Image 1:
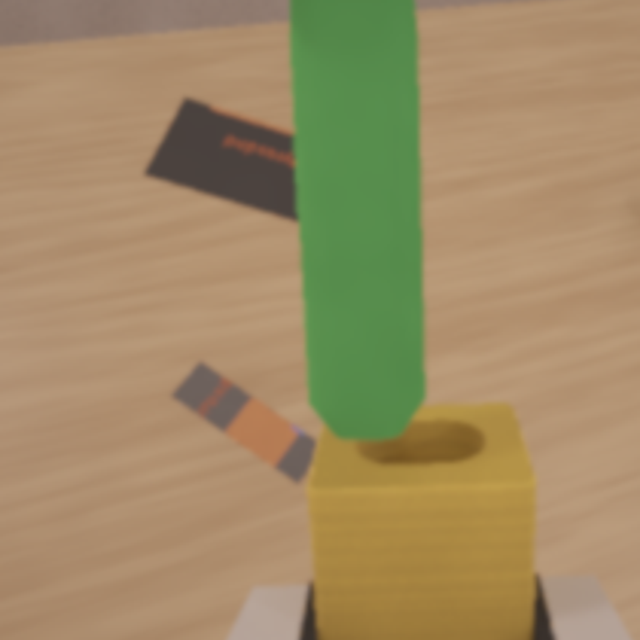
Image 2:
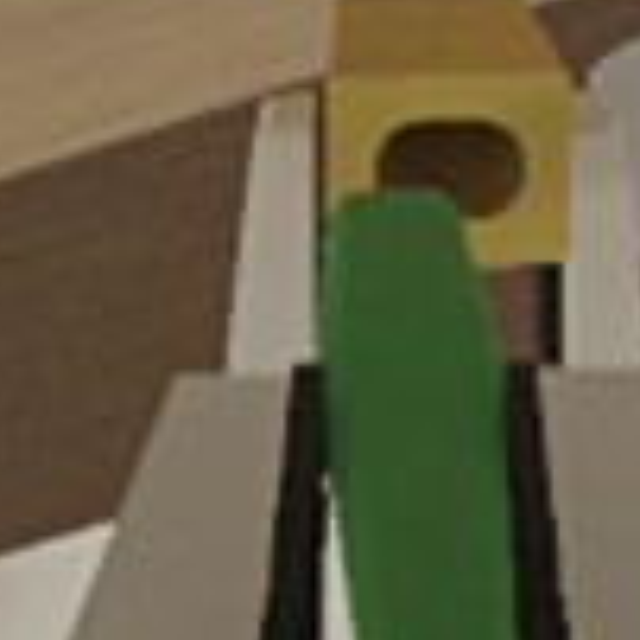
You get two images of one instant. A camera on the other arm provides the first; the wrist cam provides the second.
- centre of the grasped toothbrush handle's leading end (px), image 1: (368, 431)
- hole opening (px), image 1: (420, 440)
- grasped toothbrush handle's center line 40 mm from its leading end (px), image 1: (355, 74)
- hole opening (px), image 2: (450, 170)
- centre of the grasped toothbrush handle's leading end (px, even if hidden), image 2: (393, 221)
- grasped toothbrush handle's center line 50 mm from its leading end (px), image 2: (411, 403)
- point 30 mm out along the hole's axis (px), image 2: (471, 284)
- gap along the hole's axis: 4 mm
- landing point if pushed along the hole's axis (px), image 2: (392, 208)
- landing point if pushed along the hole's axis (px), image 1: (369, 459)
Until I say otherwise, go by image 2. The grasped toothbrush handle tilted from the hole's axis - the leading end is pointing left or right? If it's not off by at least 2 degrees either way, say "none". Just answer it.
none
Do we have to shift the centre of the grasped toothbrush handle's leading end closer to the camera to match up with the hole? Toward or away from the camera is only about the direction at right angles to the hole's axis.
yes
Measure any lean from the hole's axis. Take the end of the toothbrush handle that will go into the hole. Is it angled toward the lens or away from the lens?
Away from the lens
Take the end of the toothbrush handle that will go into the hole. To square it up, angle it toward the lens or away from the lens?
Toward the lens
